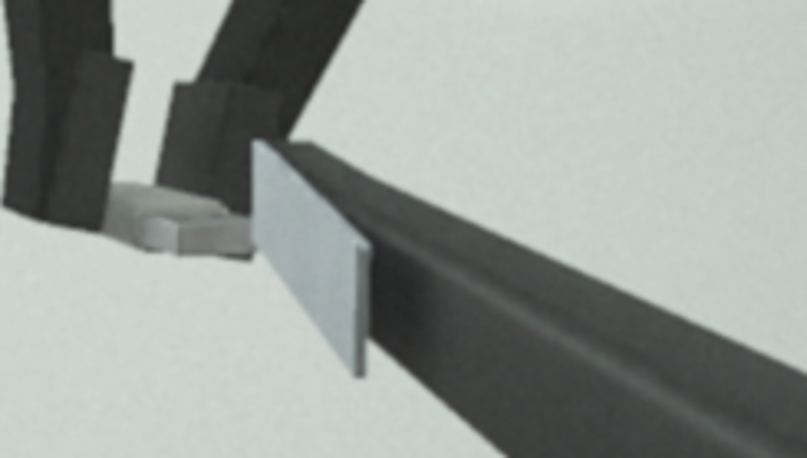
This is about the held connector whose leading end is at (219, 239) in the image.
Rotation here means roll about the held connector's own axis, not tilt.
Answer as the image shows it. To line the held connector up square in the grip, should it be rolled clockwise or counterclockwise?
clockwise

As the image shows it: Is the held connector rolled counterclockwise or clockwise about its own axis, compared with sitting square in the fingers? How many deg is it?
counterclockwise, 12°
